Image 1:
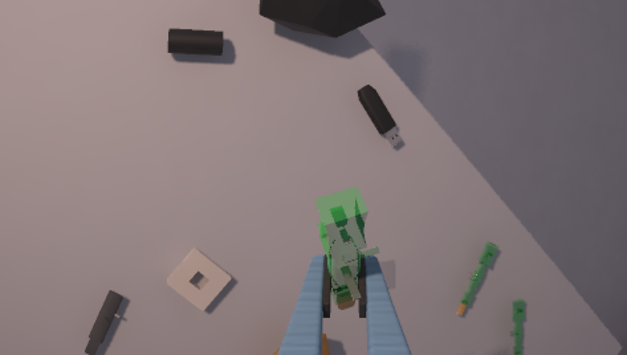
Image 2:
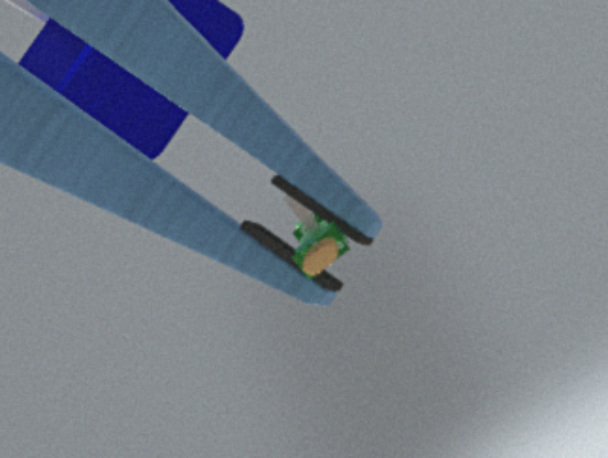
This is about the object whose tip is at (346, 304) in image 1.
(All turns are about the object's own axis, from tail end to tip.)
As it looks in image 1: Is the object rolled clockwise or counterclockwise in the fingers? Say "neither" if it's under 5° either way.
counterclockwise

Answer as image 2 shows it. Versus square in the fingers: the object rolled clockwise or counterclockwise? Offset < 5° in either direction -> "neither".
clockwise

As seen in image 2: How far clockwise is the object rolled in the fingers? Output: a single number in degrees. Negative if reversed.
20

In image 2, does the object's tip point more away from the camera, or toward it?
toward

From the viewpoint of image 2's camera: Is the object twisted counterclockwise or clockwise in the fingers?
clockwise

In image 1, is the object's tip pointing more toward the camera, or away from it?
away
